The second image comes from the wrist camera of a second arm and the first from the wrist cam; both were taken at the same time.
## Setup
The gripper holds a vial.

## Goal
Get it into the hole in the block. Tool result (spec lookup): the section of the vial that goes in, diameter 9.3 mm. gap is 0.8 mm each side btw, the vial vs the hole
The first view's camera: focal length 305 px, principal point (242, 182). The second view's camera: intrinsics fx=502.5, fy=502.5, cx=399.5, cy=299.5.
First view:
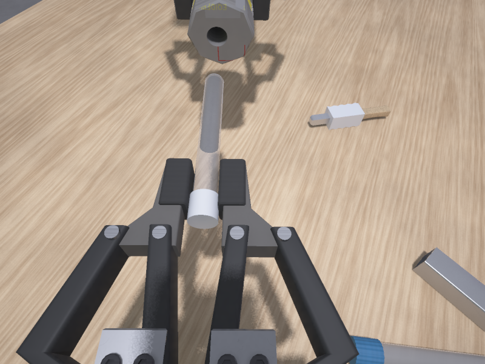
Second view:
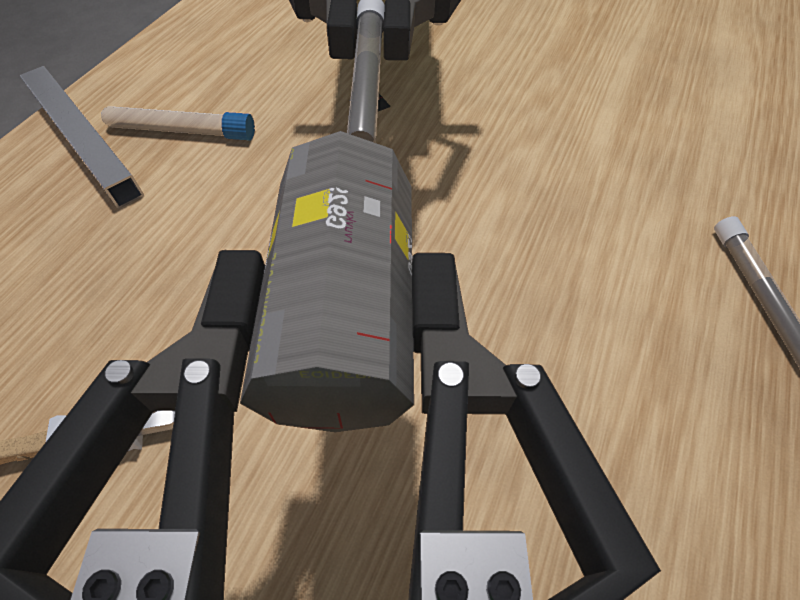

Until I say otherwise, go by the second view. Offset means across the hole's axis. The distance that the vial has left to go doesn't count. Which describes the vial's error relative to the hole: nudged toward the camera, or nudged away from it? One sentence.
It's nudged away from the camera.

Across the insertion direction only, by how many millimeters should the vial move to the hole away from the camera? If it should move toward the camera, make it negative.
-7.3 mm

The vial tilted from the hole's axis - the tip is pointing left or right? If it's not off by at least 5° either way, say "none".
none

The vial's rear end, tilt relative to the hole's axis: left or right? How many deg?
Right, 1°

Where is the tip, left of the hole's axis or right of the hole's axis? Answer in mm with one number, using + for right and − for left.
1.3

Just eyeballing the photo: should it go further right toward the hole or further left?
It should go further left.
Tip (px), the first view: (214, 80)
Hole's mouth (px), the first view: (217, 36)
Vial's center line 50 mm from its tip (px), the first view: (207, 160)
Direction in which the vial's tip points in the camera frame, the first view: [0.00, -0.83, 0.56]
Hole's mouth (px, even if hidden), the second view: (353, 184)
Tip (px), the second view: (361, 141)
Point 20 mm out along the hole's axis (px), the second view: (357, 135)
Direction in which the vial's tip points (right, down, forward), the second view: [-0.01, 0.84, -0.54]
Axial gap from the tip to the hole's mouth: 26.2 mm
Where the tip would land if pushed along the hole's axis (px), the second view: (356, 203)
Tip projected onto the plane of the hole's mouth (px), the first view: (216, 49)
